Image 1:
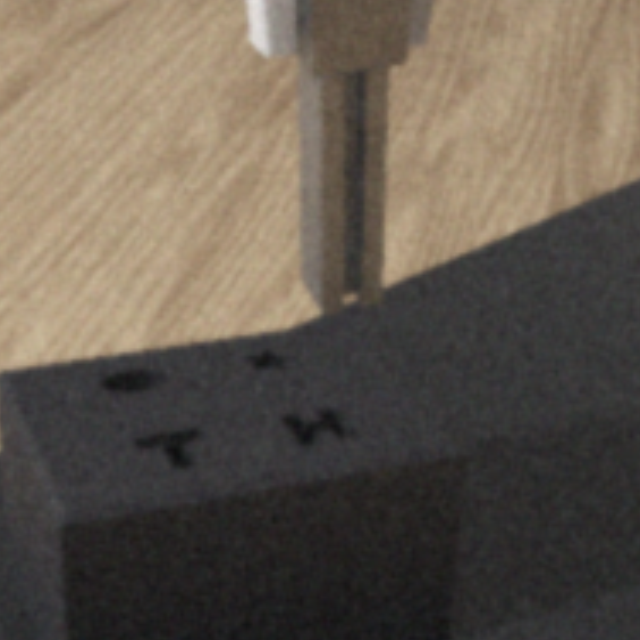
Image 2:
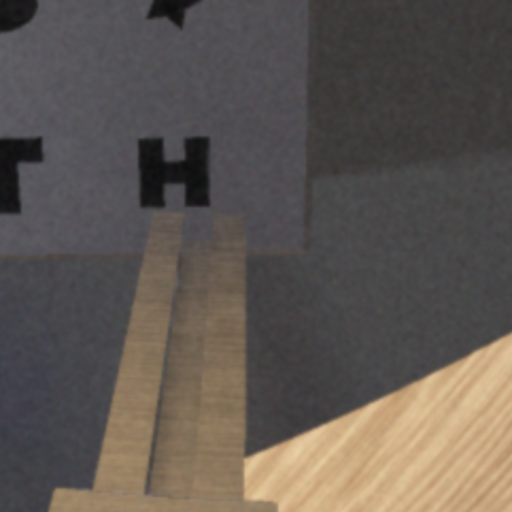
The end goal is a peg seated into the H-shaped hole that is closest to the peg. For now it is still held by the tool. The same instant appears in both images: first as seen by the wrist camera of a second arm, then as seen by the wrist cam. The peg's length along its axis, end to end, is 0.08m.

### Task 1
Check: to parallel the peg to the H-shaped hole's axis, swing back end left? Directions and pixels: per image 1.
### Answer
no

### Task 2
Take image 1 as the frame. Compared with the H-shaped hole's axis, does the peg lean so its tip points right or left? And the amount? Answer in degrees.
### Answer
right, 2°

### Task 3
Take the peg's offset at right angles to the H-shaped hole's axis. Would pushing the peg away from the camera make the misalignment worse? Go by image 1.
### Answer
No

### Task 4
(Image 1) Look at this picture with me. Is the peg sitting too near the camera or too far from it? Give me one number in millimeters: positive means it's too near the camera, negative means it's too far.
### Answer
+2.2 mm

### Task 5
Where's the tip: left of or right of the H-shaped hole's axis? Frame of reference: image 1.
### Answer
right

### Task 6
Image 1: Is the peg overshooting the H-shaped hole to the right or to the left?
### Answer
right

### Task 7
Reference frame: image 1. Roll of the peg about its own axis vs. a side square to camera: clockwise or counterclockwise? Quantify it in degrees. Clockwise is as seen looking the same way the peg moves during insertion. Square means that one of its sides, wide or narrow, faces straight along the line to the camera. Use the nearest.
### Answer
counterclockwise, 21°

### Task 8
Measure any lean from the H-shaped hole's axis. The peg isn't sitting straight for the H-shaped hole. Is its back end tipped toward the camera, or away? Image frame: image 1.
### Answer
Toward

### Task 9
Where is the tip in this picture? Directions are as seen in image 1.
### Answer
(341, 290)

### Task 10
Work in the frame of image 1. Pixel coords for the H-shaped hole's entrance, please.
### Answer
(318, 426)

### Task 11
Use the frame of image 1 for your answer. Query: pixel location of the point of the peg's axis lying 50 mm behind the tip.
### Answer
(342, 76)

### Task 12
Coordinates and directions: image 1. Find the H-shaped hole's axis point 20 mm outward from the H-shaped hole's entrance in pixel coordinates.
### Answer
(321, 345)

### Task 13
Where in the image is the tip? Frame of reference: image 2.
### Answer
(198, 252)

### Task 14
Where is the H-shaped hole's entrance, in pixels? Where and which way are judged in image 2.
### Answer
(174, 172)

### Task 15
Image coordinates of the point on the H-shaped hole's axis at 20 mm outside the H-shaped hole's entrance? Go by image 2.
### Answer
(178, 203)

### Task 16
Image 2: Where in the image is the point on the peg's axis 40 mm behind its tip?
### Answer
(178, 441)

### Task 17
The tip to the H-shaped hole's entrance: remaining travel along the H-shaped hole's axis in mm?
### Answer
34.2 mm

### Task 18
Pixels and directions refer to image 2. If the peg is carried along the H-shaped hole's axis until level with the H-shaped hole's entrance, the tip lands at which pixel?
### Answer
(188, 189)

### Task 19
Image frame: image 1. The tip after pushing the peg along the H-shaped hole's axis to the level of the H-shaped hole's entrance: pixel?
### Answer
(335, 431)

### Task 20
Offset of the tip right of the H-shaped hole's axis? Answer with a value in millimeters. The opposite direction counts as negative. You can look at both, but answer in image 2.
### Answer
2.2

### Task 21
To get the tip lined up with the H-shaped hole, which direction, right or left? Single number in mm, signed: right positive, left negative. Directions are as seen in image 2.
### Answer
-2.2
